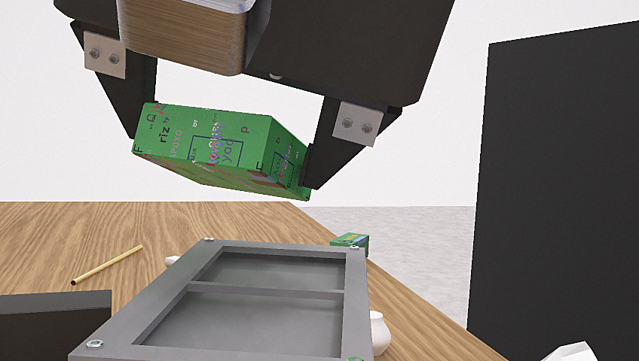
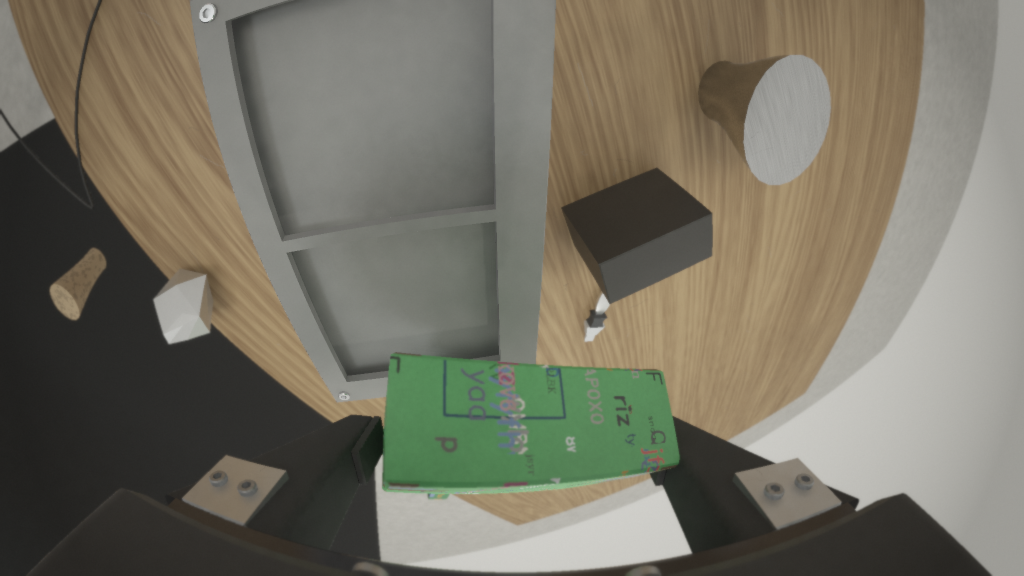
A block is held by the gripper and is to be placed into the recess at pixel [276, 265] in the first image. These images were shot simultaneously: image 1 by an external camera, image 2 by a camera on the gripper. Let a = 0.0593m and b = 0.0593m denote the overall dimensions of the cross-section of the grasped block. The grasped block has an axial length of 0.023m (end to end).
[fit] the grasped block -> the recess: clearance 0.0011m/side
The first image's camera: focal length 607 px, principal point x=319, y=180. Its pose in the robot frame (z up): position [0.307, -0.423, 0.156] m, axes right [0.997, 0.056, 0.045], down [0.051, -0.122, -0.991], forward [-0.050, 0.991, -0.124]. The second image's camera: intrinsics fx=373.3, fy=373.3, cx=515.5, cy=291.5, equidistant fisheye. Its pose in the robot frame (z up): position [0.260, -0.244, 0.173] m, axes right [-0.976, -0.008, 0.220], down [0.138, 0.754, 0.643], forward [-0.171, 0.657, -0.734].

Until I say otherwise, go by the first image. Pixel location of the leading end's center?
x=225, y=179

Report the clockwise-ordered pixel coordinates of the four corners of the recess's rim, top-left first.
x=223, y=245, x=346, y=252, x=344, y=290, x=190, y=280

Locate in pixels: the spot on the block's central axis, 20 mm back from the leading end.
x=235, y=136

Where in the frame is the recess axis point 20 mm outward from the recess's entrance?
x=278, y=221

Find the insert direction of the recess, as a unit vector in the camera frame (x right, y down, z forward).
[-0.04, 0.99, 0.12]

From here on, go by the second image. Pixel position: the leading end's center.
x=500, y=402

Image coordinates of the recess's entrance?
x=406, y=315

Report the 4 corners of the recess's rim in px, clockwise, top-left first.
x=286, y=252, x=496, y=221, x=500, y=360, x=346, y=382

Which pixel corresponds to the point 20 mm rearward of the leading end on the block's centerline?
x=505, y=478

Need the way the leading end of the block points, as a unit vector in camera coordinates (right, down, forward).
[-0.06, -0.85, 0.52]

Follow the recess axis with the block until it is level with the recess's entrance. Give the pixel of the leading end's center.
x=479, y=307

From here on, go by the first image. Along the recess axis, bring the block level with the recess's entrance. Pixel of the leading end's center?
x=223, y=261

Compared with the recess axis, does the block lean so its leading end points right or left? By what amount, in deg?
Left, 11°

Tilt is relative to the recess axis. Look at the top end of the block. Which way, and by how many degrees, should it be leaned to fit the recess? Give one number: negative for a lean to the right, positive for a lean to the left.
+11°

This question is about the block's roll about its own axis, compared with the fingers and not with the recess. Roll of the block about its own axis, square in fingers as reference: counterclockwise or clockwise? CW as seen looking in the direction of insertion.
Clockwise

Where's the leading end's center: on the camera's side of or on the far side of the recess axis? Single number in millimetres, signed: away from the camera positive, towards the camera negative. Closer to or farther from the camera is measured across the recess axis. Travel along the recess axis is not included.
+4.7

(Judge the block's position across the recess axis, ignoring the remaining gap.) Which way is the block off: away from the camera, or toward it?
away

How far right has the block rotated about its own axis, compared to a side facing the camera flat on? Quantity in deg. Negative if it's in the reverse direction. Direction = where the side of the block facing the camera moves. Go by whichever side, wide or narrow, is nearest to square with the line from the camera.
-29

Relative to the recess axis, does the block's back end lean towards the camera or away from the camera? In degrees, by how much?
Away, 16°

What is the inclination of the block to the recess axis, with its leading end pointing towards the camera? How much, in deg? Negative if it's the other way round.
+16

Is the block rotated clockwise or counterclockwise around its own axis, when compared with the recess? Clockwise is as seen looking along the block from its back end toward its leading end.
Clockwise

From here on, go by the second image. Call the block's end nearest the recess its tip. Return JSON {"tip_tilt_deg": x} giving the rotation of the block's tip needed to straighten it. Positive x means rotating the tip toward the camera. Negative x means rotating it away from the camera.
{"tip_tilt_deg": -18}
